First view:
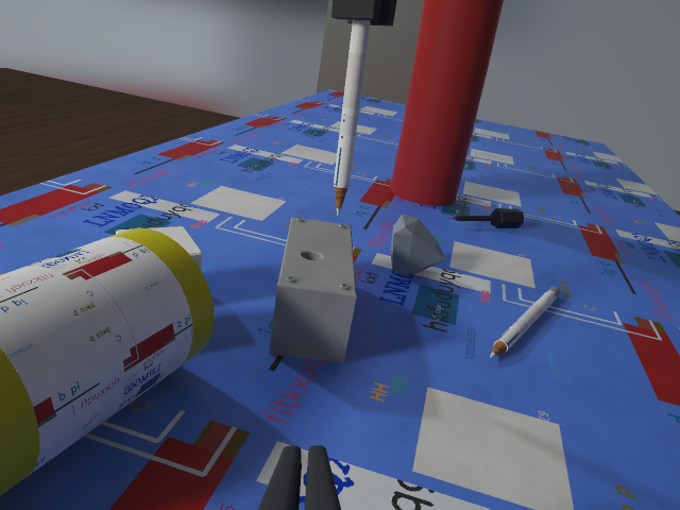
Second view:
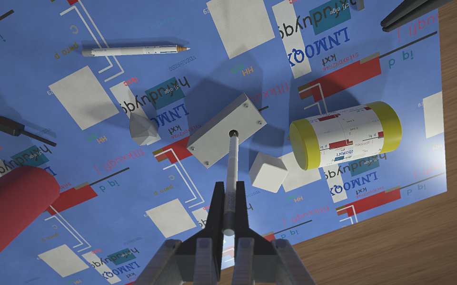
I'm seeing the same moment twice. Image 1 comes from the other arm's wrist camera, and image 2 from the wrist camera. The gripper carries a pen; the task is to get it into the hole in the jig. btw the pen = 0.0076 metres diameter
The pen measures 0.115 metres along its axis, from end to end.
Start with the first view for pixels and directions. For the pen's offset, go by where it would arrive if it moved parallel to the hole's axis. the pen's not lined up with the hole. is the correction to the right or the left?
to the left
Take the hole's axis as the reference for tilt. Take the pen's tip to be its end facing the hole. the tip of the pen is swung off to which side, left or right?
right
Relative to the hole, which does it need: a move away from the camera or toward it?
away
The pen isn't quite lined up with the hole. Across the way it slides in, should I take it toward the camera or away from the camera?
away
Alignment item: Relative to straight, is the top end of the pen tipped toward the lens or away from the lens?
The top end is tipped 8° away from the lens.
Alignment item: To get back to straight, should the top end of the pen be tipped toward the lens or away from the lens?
The top end should be tipped 8° toward the lens.
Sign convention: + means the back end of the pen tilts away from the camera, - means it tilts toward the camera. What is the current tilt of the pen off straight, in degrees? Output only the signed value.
+8
